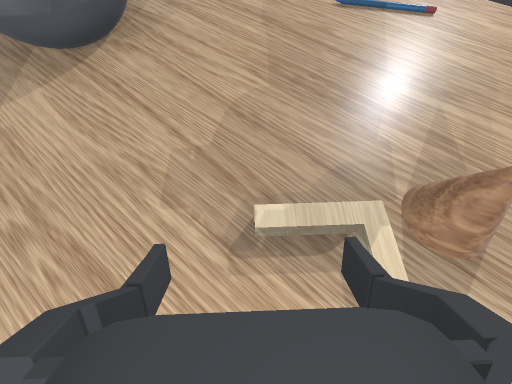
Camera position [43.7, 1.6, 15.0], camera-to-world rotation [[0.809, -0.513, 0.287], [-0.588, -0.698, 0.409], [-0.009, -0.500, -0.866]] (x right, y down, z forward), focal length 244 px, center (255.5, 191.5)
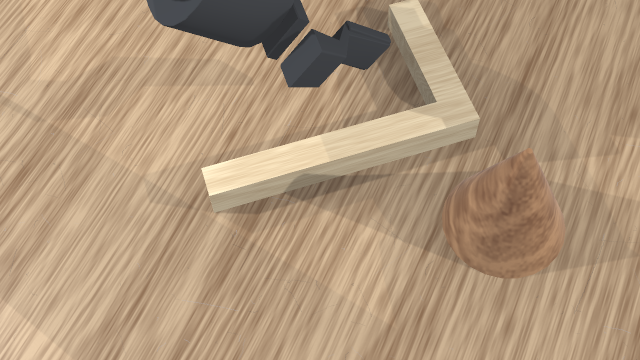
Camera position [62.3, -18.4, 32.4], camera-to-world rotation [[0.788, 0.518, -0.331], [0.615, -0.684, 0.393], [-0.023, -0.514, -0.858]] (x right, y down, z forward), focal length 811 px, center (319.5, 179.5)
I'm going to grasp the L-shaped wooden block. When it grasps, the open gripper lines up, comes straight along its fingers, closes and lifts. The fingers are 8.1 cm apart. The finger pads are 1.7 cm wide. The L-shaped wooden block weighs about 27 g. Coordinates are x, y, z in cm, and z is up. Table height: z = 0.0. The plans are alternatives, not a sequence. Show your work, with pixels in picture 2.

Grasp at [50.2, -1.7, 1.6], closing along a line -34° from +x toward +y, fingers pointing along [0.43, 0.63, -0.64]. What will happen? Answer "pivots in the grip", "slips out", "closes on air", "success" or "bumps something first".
Open fingertips: [324, 73] and [382, 213]
Their height above the table: 1.6 cm
Way in: clear.
The fingers overlap it by 0.9 cm from their tips.
Width at the pads: 1.4 cm
Once gripped, the pads press on it head-on.
Weight: about 27 g
Center of mass: [371, 119]
The pads can hold that.
Answer: success

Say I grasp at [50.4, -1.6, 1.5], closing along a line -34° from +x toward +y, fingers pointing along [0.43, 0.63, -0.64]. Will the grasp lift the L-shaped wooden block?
Open fingertips: [329, 76] and [388, 216]
Their height above the table: 1.5 cm
Way in: clear.
The fingers overlap it by 1.1 cm from their tips.
Width at the pads: 1.4 cm
Once gripped, the pads press on it head-on.
Weight: about 27 g
Center of mass: [371, 119]
The pads can hold that.
Answer: Yes

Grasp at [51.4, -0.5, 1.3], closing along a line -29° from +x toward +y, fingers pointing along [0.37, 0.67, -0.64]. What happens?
Open fingertips: [351, 74] and [427, 208]
Their height above the table: 1.3 cm
Way in: clear.
The fingers overlap it by 1.3 cm from their tips.
Width at the pads: 1.5 cm
Once gripped, the pads press on it head-on.
Weight: about 27 g
Center of mass: [371, 119]
The pads can hold that.
Answer: It's held firmly, and lifts cleanly.

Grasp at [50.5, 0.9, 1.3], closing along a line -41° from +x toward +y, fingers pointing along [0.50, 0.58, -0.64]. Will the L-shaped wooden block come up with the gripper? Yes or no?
Open fingertips: [371, 45] and [411, 182]
Their height above the table: 1.3 cm
Way in: clear.
The fingers overlap it by 1.3 cm from their tips.
Width at the pads: 1.5 cm
Once gripped, the pads press on it head-on.
Weight: about 27 g
Center of mass: [371, 119]
The pads can hold that.
Answer: Yes
